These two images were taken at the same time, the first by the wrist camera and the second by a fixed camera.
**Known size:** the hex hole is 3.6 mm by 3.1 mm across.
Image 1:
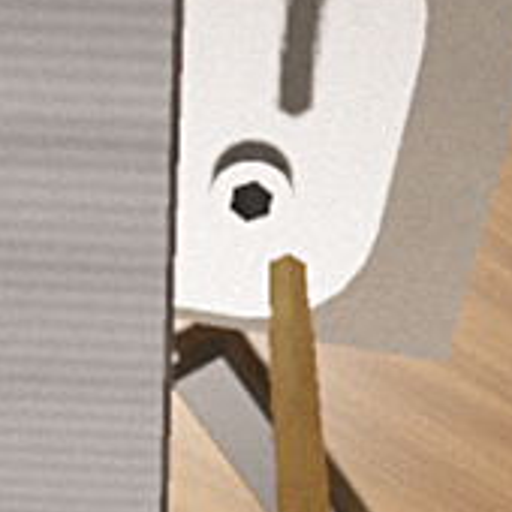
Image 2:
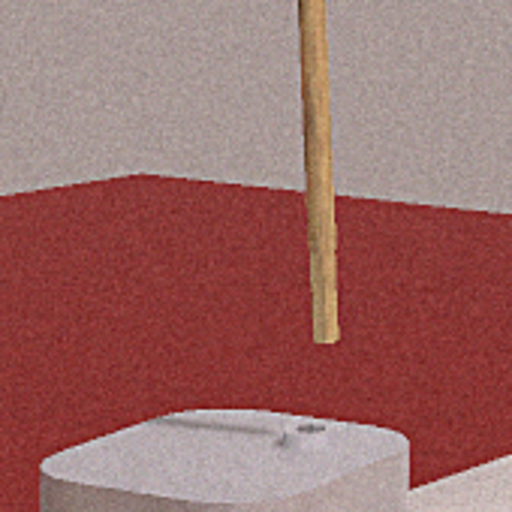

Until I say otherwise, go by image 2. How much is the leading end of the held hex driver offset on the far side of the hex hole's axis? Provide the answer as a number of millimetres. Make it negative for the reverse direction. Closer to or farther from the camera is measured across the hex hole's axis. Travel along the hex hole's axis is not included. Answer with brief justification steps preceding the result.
Image 2: tip at [325, 341], hex hole at [310, 429]
Image 1: tip at [286, 270], hex hole at [251, 201]
Let g be the gap along the axis, d the offset away from image 2's camera, and s the offset to the right in image 2
s ≈ 1.8 mm
In image 2 it looks 9.3 mm out along the axis: 0.97 g + 0.24 d = 9.3
In image 1 it looks 2.4 mm across the axis (right is positive): 0.93 d + 0.37 s = 2.4
Solving: g = 9.1 mm, d = 1.9 mm
Answer: 1.9

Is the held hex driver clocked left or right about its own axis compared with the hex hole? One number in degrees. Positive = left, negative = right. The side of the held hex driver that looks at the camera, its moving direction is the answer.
-8

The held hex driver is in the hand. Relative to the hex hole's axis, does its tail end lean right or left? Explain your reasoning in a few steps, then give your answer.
Tip at [325, 341]
30 mm back along its center line: [314, 65]
If it were straight, that would be at [322, 65]
The difference has a component of 8.2 px left
At about 9.34 px/mm, that's 8.2 / 9.34 = 0.9 mm
Its tail end leans asin(0.9 / 30) = 2° that way, so its tip points right
Answer: Left

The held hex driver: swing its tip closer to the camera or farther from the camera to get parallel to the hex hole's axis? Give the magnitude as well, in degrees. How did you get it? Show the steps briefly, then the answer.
If it were straight, the held hex driver would be seen about 78° from end-on
It's seen about 79° from end-on
Its tail end leans 79 - 78 = 1° farther from the camera, so its tip points closer to the camera
Answer: Farther, 1 degree

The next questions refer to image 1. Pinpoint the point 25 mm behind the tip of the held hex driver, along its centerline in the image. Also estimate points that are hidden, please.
[298, 450]

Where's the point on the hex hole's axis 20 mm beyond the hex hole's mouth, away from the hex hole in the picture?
[252, 335]

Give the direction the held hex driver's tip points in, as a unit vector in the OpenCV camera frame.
[0.01, -0.58, 0.82]

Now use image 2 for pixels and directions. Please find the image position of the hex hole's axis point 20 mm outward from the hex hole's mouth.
[308, 245]

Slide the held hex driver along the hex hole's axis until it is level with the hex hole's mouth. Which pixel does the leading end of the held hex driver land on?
[326, 424]

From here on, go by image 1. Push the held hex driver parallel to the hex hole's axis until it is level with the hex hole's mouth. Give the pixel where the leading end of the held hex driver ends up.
[284, 213]

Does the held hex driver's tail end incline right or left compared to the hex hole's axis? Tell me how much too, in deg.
Right, 1 degree

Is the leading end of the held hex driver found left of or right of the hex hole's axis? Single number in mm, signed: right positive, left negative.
2.4

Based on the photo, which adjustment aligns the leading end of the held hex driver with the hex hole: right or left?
Left
